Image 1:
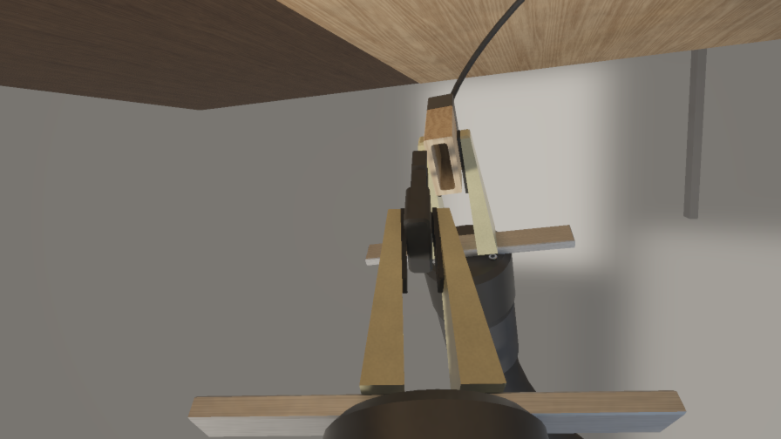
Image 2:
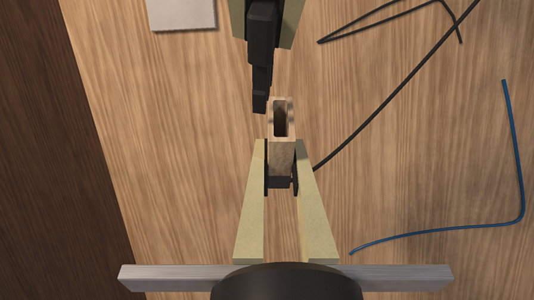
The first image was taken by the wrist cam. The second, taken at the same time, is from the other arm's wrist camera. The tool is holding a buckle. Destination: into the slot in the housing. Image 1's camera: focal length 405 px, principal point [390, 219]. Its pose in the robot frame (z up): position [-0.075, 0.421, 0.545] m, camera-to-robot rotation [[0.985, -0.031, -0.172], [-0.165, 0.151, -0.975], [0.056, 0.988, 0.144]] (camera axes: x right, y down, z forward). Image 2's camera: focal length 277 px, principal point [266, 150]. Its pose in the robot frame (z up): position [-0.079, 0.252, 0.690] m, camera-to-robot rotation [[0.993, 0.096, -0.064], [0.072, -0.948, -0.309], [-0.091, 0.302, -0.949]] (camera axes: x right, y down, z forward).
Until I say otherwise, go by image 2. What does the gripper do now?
Swing the buckle's rear end 2° left, pivoting on its tip. Roll it 8° counterclockwise, as seen from its rear end. Move the buckle 9.4 mm right and 5.3 mm closer to the camera. Then push it straight in.

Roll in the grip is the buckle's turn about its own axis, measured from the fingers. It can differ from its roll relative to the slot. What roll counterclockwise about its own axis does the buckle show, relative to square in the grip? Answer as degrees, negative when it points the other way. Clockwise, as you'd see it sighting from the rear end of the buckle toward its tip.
4

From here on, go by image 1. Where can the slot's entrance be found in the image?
[443, 167]

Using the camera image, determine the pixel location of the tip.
[421, 171]

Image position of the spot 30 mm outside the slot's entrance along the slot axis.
[442, 208]

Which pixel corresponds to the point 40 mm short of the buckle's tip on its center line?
[419, 233]

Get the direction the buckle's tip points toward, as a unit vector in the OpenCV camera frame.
[0.07, -0.68, 0.73]

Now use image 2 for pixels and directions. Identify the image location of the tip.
[262, 97]

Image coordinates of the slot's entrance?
[280, 117]

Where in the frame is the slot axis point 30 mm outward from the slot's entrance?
[283, 67]

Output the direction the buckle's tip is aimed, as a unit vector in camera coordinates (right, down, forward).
[-0.04, 0.61, 0.79]

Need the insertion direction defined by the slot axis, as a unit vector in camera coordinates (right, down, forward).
[0.00, 0.62, 0.78]

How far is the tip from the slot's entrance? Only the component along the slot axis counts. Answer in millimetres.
8.6 mm

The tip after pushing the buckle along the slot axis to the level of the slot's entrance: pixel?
[262, 110]

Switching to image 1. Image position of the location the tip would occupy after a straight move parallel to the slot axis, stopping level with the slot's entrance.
[422, 161]

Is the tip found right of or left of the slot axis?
Left
